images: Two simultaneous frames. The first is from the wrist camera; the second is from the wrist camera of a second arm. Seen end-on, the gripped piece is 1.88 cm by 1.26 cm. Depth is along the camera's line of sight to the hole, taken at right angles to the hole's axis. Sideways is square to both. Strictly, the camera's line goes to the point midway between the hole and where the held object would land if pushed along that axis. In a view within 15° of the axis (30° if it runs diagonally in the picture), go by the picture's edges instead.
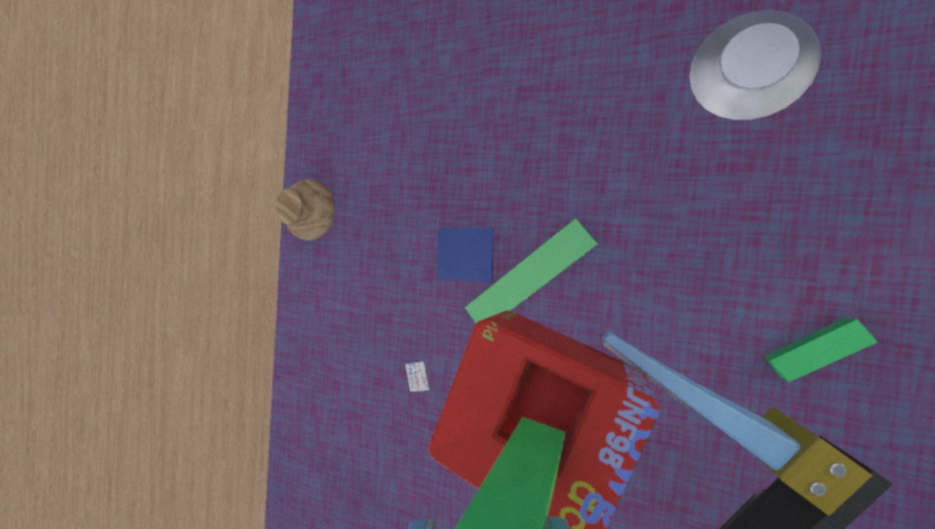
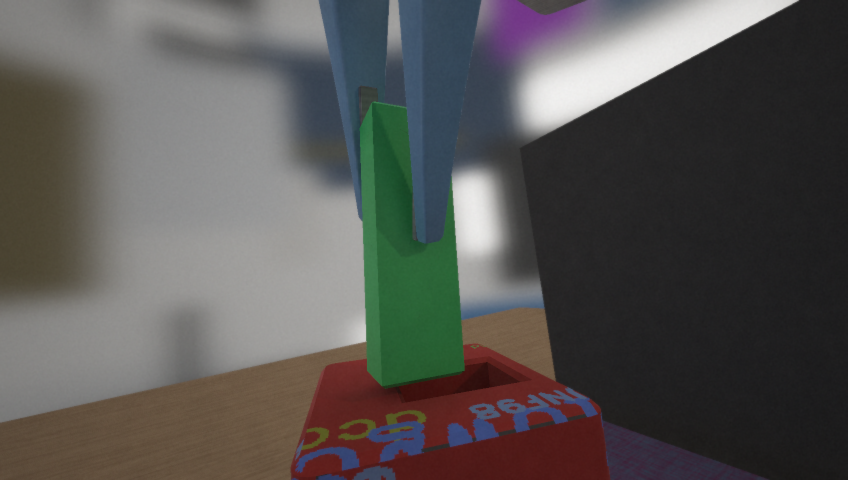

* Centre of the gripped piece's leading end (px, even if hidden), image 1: [537, 454]
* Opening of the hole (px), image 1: [541, 415]
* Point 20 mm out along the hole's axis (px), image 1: [528, 445]
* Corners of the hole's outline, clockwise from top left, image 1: [526, 360], [591, 393], [556, 472], [495, 436]
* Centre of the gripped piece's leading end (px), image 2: [414, 374]
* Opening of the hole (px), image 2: [453, 375]
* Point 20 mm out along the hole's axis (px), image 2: [445, 292]
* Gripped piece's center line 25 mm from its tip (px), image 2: [409, 264]
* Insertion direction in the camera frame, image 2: [0.09, 0.99, -0.11]
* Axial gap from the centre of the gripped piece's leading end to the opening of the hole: 2.5 mm
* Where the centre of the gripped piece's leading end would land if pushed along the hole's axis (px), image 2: [415, 386]
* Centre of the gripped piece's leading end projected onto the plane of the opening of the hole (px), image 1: [539, 450]

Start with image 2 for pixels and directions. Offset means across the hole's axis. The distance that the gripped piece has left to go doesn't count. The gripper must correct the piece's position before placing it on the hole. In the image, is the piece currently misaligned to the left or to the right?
To the left

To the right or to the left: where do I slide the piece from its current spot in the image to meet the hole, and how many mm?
To the right, 9.0 mm

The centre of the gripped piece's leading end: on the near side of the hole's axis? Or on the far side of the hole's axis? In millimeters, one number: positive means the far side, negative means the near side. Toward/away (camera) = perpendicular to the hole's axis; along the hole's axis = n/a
-5.4

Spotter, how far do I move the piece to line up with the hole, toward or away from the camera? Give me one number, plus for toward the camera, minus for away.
-5.4 mm

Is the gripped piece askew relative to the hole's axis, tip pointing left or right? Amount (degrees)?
2 degrees left

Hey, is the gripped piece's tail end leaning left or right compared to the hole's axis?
Right

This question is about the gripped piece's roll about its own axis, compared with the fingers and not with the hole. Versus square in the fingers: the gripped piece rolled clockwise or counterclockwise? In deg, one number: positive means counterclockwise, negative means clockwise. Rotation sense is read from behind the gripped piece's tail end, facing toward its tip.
-14

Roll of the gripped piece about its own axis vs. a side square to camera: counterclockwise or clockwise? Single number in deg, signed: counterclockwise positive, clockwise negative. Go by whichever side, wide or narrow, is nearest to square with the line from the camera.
21

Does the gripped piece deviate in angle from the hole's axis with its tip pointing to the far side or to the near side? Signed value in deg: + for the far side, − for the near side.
-1

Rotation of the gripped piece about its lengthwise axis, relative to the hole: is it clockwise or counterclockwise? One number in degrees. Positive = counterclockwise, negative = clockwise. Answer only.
10

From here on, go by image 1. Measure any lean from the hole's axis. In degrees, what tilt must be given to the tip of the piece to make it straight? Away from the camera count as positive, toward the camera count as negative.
-2°

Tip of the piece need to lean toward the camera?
Yes

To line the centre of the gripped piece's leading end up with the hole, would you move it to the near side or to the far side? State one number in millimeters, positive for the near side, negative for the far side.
10.1

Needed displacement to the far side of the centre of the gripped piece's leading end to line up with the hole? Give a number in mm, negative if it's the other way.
-10.1
